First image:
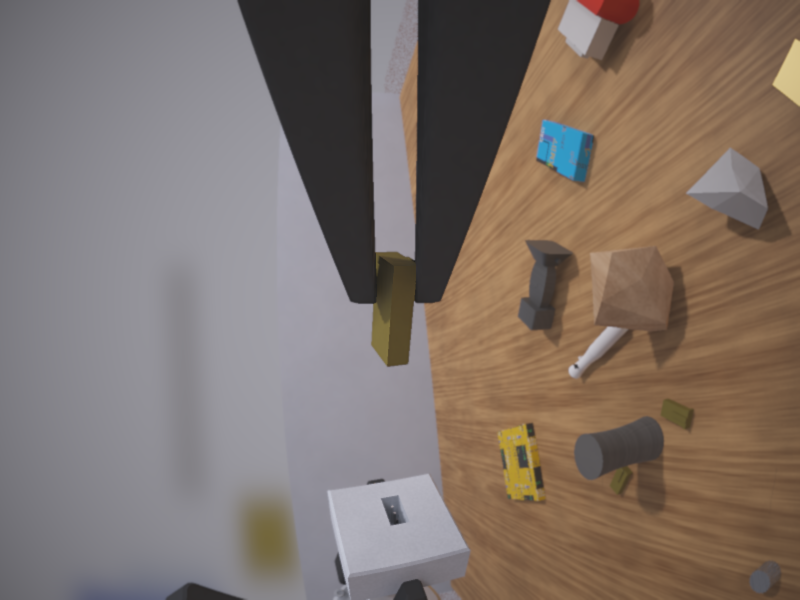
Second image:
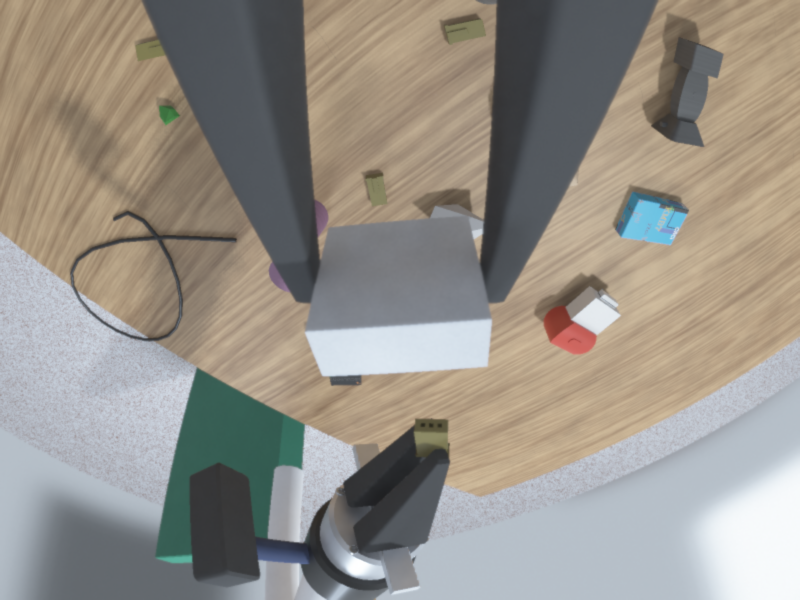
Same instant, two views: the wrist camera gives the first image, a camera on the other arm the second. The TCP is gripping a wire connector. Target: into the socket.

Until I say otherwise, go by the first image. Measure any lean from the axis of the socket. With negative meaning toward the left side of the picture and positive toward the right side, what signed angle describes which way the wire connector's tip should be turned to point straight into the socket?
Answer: +3.1°

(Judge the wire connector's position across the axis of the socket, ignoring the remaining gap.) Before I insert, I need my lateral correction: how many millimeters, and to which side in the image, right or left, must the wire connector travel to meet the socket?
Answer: 2.1 mm, right

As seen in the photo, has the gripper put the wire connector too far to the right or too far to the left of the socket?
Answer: It has put it too far to the left.

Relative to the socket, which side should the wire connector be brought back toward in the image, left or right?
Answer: Right

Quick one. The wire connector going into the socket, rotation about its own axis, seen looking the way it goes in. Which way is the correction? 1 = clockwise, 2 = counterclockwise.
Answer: 1

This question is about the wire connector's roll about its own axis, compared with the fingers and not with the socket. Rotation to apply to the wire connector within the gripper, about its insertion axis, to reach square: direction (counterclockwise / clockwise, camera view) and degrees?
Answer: clockwise, 21.2°

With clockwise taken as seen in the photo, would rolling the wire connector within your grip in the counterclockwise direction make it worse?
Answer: Yes
